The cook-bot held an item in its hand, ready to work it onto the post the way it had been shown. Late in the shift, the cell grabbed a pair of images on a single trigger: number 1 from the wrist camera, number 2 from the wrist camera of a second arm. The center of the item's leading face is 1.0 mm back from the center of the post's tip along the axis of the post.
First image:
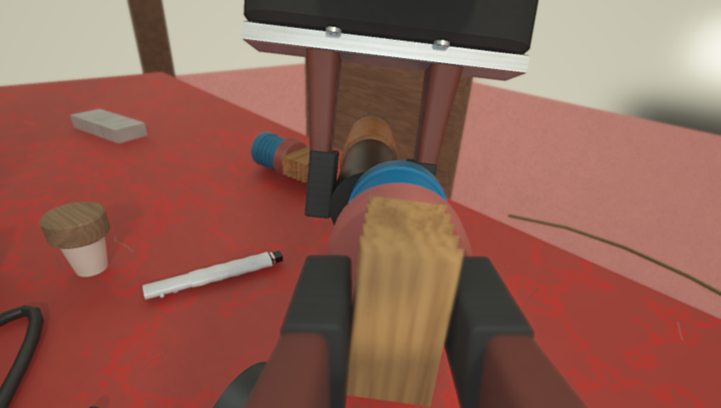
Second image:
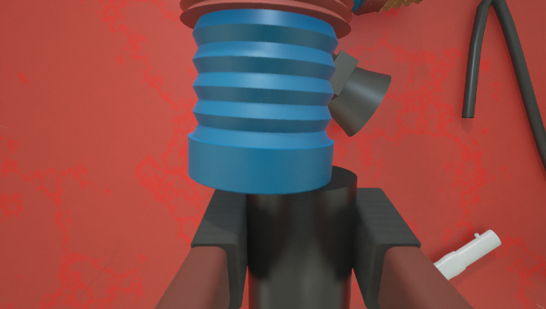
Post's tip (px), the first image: [368, 209]
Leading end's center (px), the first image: [397, 207]
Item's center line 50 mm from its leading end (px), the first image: [398, 288]
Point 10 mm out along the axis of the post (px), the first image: [368, 220]
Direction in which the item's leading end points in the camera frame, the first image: [0.07, -0.34, 0.94]
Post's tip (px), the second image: [300, 174]
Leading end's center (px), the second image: [260, 172]
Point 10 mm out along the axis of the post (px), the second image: [301, 131]
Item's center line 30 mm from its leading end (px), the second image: [266, 30]
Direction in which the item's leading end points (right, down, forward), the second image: [-0.05, 0.98, 0.19]
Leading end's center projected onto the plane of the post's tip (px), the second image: [260, 177]
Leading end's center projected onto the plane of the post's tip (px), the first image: [397, 206]
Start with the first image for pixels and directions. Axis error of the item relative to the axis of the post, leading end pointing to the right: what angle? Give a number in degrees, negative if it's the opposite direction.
3.2
